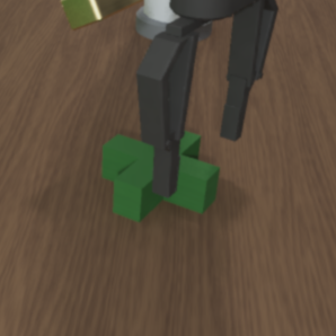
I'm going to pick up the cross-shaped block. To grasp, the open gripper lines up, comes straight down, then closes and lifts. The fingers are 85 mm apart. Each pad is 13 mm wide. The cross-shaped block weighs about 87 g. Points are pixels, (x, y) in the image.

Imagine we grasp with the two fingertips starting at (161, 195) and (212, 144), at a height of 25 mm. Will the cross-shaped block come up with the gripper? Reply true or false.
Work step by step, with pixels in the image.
Way in: clear.
The fingers overlap it by 4 mm from their tips.
Width at the pads: 21 mm
Once gripped, the pads press on it head-on.
Weight: about 87 g
Center of mass: (158, 172), 23 mm horizontally from the middle of where it's gripped
The pads can hold that.
Answer: true
